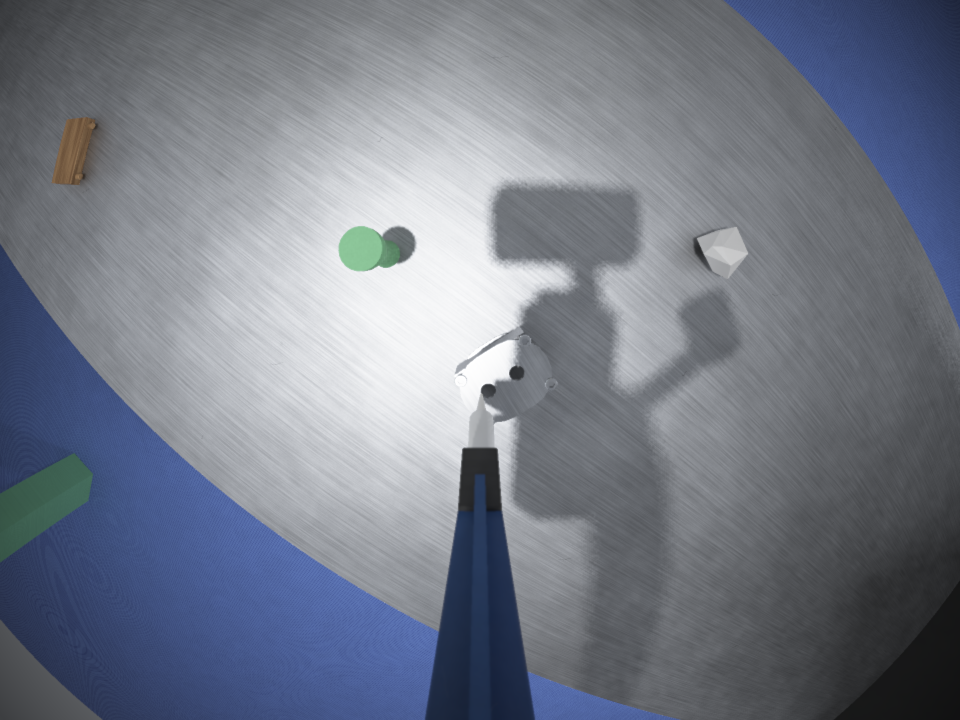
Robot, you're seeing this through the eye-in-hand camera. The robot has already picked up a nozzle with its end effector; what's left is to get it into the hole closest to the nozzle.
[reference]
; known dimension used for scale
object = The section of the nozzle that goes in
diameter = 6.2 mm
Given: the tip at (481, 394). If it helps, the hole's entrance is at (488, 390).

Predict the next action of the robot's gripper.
Tilt the nozzle's rear end 8.0° toward the camera, pivoting on its tip. Shift the nozzle 3.6 mm right. Then push it straight in.
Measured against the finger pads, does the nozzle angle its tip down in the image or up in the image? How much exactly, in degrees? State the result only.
0.0°
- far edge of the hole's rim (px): (488, 398)
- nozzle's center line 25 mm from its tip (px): (481, 416)
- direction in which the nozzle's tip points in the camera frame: [0.00, -0.33, 0.95]
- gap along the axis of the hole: 6.7 mm
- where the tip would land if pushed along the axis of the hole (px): (481, 390)
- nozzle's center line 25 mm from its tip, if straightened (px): (481, 409)
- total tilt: 8.0°
